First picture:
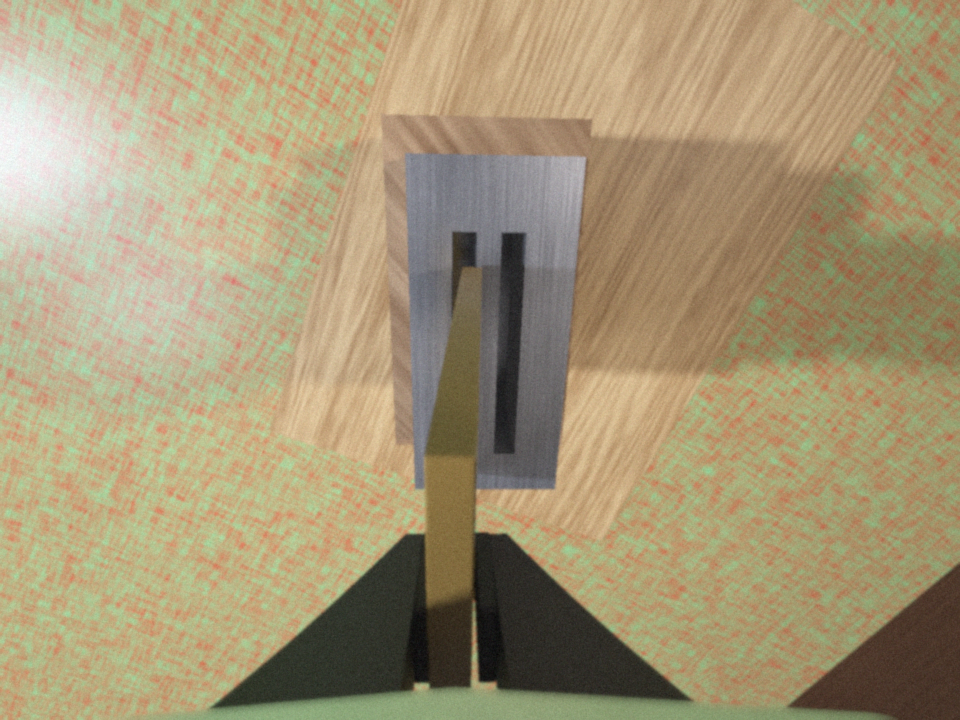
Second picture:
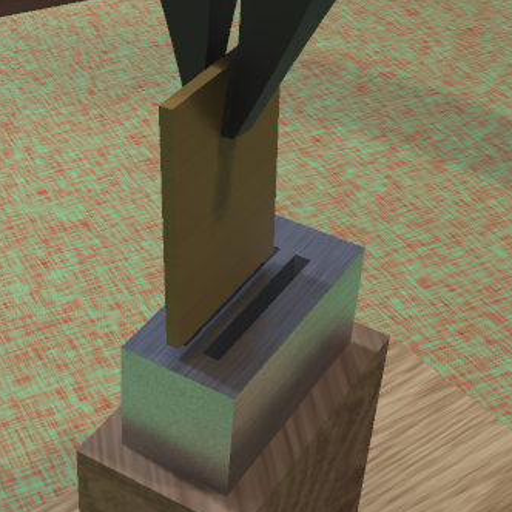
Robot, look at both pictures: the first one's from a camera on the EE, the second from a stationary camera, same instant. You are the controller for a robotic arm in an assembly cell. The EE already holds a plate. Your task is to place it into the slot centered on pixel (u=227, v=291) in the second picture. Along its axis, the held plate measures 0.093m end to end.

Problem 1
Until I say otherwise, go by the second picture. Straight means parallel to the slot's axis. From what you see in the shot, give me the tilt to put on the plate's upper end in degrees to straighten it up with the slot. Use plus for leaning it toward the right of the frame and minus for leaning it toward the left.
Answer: 2°

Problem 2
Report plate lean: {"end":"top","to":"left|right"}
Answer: {"end":"top","to":"left"}

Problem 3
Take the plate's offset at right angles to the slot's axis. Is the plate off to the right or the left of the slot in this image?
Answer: The left

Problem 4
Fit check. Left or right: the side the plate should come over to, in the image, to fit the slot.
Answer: Right

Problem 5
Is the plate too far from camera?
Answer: No

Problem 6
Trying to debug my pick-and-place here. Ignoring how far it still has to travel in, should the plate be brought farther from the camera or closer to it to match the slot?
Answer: Farther
